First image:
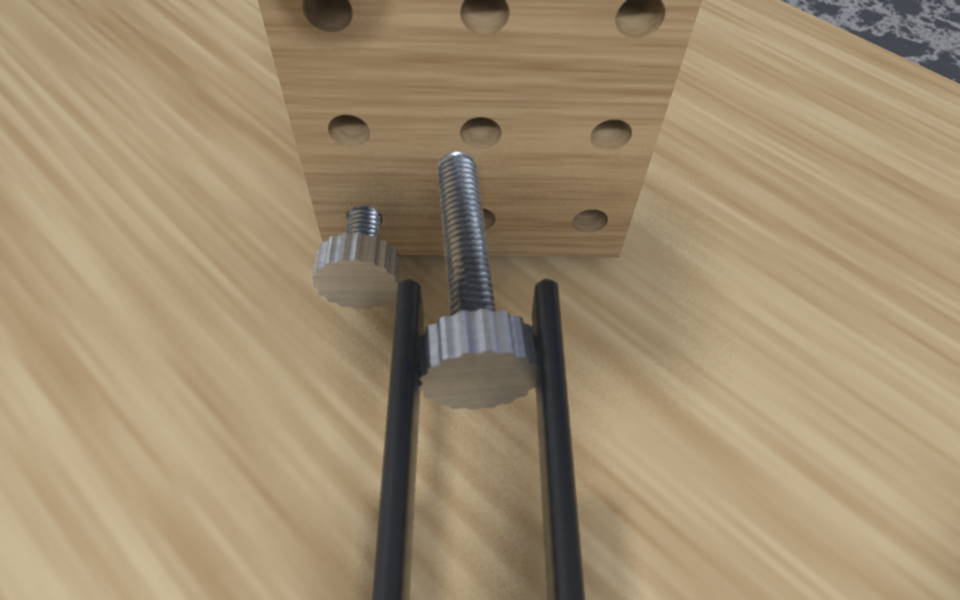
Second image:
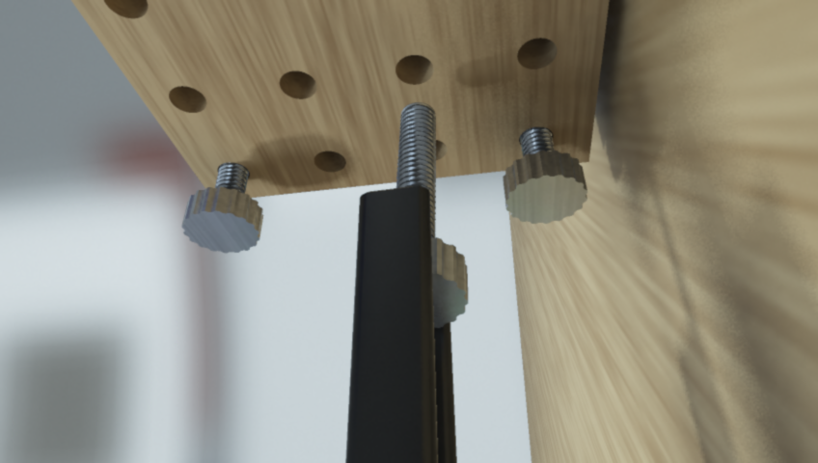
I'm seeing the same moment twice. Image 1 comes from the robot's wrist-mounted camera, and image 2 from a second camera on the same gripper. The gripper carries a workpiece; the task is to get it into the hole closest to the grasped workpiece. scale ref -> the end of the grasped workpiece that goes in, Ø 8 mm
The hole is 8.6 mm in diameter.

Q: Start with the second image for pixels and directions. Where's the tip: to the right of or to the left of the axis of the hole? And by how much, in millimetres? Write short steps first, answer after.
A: Tip at [418, 115], hole at [414, 70]
Gap along the axis ≈ 9.4 mm
Pushed straight in, it lands at [417, 85]
Its miss has a component of 3.2 px to the right
Scale that way ≈ 4.41 px/mm
Offset = 3.2 / 4.41 = 0.7 mm
Answer: Right, 0.7 mm
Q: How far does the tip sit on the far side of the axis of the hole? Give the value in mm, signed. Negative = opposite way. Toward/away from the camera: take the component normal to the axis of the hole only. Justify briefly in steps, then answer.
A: The second image: tip at [418, 115], hole at [414, 70]
The first image: tip at [457, 165], hole at [480, 133]
Let g be the gap along the axis, d the offset away from the second image's camera, and s the offset to the right in the second image
s ≈ 0.7 mm
In the second image it looks 9.6 mm out along the axis: 0.66 g + 0.76 d = 9.6
In the first image it looks -4.7 mm across the axis (right is positive): -0.99 d - 0.17 s = -4.7
Solving: g = 9.2 mm, d = 4.6 mm
Answer: 4.6
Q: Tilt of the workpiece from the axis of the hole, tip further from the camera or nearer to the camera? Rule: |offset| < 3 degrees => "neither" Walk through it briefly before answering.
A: Tip at [418, 115]
20 mm back along its center line: [416, 180]
If it were straight, that would be at [419, 186]
The difference has a component of 5.3 px nearer to the camera
At about 3.11 px/mm, that's 5.3 / 3.11 = 1.7 mm
Its rear end leans asin(1.7 / 20) = 5° that way, so its tip points further from the camera
Answer: Further
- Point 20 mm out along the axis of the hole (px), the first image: [481, 205]
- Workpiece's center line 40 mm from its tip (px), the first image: [475, 335]
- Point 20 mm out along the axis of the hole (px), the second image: [415, 136]
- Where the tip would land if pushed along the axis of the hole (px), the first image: [457, 133]
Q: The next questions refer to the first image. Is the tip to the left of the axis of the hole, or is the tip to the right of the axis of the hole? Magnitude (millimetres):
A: Left, 4.7 mm
